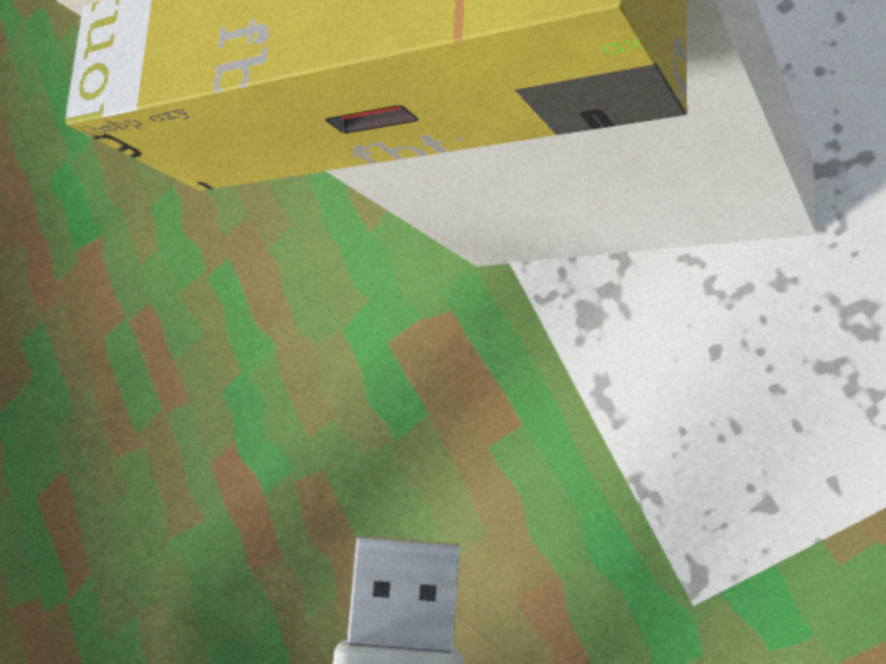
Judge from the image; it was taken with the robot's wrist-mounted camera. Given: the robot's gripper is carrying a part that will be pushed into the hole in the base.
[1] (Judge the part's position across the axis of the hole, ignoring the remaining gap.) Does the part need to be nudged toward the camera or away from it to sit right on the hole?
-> Away from it

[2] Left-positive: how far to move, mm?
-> 9 mm

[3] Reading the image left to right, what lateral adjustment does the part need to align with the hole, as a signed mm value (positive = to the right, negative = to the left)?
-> -9 mm

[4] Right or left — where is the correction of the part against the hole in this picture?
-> Left
